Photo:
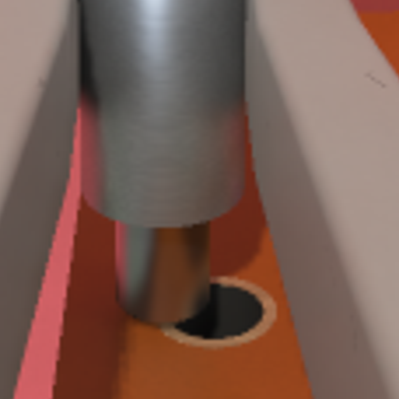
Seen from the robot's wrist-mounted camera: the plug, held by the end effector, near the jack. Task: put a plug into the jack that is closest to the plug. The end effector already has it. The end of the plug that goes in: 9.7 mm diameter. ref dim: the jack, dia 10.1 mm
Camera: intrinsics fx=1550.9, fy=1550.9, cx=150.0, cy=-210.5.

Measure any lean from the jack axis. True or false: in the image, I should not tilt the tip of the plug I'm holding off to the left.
True
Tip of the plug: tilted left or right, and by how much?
Left by 2°
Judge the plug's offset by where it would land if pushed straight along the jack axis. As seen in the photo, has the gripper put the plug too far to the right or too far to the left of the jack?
It has put it too far to the left.
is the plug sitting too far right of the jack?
no
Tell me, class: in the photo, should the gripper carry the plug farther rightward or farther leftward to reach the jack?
It should carry it farther rightward.
